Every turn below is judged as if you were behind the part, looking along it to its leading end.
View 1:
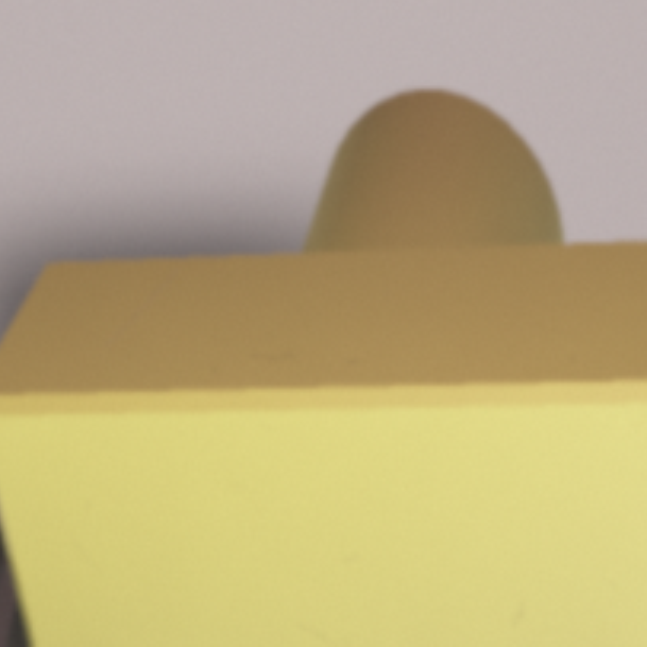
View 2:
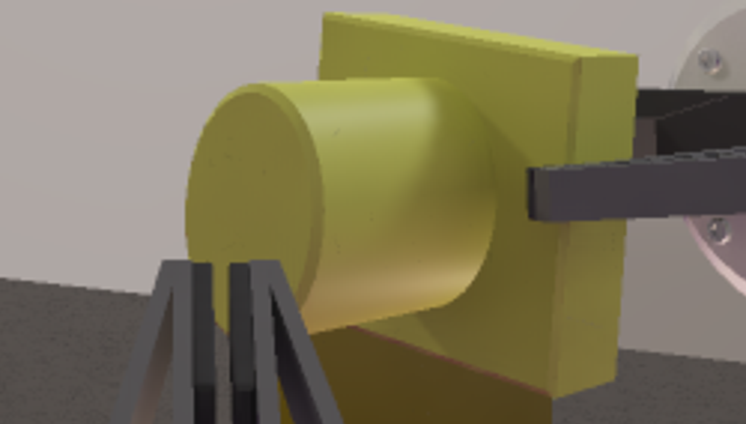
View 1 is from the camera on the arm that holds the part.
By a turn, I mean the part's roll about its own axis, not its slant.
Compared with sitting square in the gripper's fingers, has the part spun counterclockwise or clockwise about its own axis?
counterclockwise

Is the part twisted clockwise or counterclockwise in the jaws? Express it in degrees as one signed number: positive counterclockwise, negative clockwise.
8
